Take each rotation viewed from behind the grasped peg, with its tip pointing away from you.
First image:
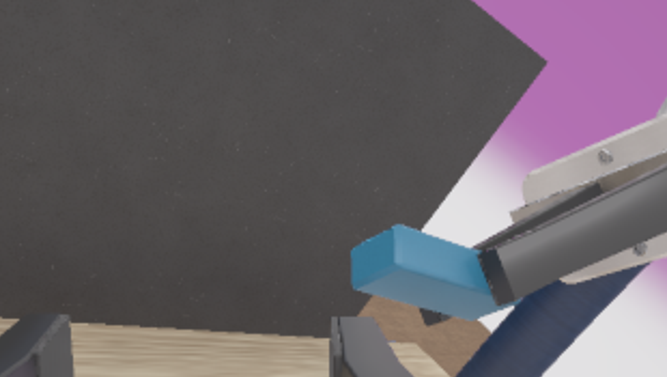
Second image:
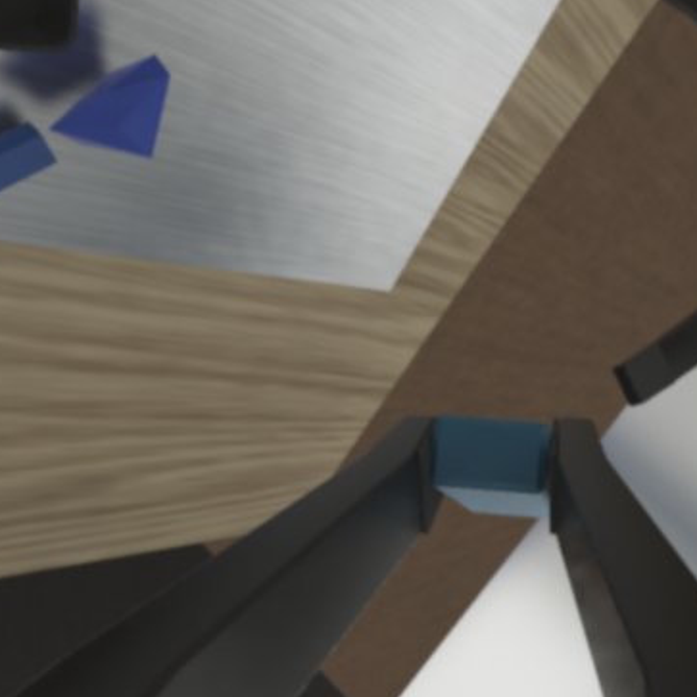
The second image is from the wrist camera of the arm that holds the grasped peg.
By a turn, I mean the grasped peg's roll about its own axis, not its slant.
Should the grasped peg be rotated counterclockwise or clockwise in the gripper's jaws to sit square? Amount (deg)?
4 deg counterclockwise

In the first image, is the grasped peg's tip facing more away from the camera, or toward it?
toward

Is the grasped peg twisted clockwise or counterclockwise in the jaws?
clockwise
